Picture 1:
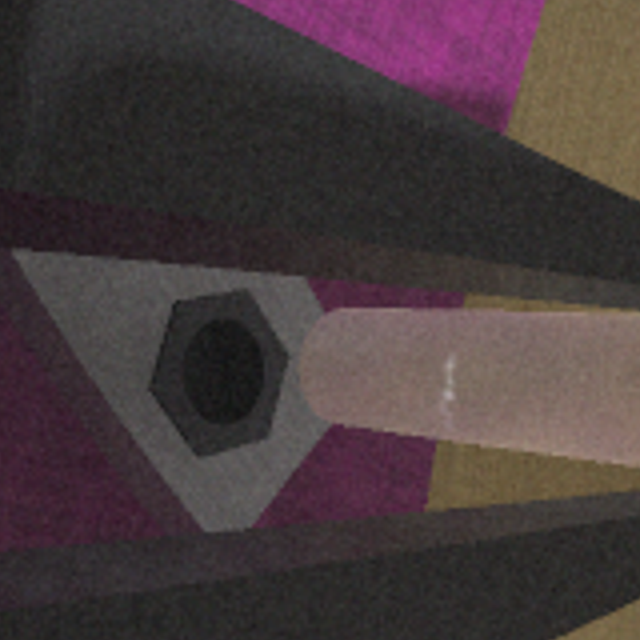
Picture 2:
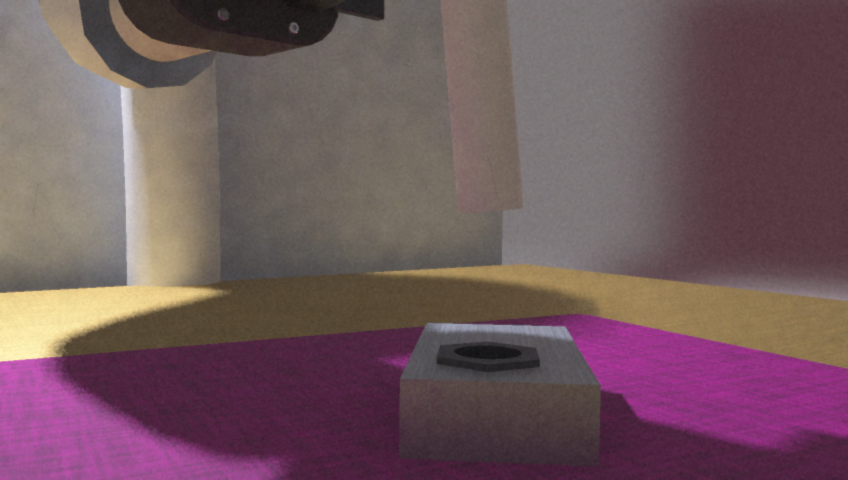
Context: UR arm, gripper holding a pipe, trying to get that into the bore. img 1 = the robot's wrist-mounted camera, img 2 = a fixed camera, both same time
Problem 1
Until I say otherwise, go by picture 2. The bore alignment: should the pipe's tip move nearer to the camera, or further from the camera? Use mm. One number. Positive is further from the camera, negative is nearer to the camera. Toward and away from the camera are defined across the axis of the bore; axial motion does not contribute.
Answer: 0

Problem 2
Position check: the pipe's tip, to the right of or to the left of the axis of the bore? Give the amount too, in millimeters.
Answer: 0 mm

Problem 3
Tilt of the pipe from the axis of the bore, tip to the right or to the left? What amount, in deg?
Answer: Right, 6°

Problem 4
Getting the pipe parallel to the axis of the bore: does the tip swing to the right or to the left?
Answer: Left

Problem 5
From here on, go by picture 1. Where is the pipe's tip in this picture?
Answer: x=345, y=366

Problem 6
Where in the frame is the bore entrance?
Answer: x=224, y=371

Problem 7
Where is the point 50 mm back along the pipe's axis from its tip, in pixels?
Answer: x=519, y=380

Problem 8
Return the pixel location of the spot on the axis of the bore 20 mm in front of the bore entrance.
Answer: x=273, y=370

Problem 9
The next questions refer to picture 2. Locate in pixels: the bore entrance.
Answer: x=487, y=352

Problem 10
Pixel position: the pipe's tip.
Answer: x=490, y=210

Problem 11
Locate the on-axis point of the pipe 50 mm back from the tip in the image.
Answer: x=477, y=51

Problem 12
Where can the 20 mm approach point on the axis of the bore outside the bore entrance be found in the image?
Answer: x=489, y=289

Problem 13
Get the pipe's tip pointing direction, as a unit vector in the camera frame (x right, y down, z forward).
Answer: [0.09, 1.00, 0.04]

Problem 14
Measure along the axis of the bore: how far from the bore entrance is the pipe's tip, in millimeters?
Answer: 45 mm

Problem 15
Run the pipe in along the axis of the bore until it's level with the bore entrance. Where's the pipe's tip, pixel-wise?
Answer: x=488, y=351

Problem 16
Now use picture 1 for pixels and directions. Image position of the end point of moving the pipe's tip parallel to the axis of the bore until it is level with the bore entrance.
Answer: x=224, y=370

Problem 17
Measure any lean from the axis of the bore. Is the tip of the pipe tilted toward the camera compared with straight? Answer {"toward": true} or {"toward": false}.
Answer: {"toward": false}

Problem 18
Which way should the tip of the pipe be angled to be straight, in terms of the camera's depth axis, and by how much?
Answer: Toward the camera, 5°
